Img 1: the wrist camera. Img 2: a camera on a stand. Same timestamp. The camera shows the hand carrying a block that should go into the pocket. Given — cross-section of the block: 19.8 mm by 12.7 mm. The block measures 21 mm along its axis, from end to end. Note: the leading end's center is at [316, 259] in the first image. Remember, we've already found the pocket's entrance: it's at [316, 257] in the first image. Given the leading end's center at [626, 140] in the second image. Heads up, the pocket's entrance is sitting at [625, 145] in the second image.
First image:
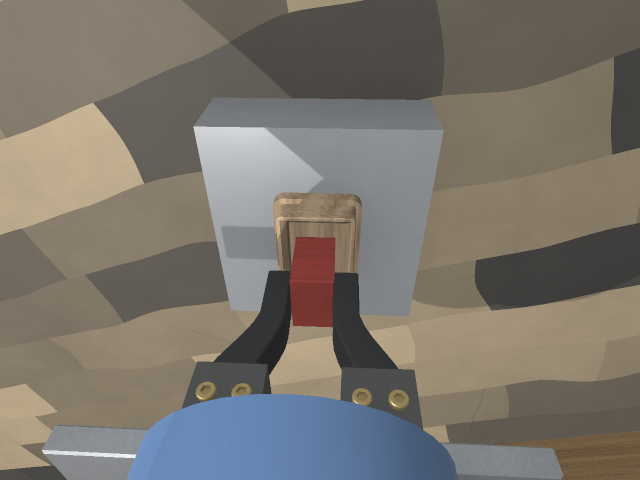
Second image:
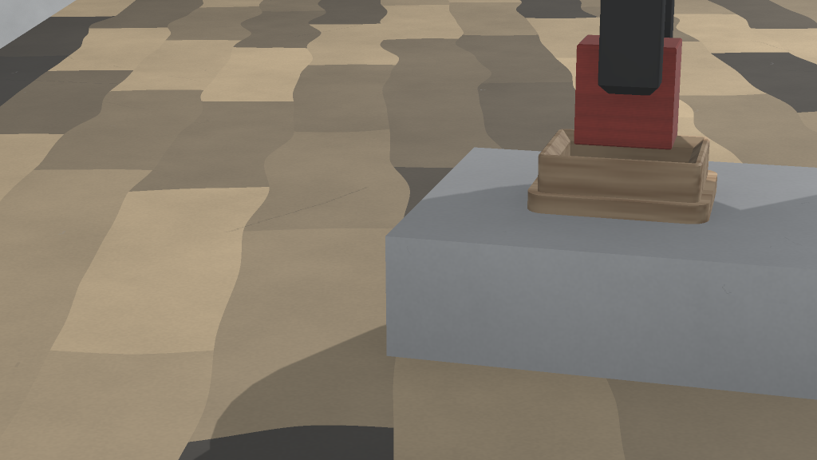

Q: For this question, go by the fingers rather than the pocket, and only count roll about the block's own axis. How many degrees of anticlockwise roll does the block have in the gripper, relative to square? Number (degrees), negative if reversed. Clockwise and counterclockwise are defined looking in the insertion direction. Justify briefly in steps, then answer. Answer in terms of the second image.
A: Across its leading end, its midline runs from [578, 137] to [674, 143]
Square in the fingers, that would run from [578, 137] to [674, 143]
So it's rolled about 0°
=> 0
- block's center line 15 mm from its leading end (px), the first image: [313, 291]
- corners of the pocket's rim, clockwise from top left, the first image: [285, 225], [346, 227], [343, 286], [290, 284]
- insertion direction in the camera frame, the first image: [0.05, -0.62, 0.78]
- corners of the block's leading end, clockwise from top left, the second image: [583, 131], [677, 136], [671, 150], [573, 144]
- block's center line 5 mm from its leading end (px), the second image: [627, 116]
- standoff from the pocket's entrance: 1.1 mm
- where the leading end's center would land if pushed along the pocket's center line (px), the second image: [625, 145]
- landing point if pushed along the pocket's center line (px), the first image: [316, 257]
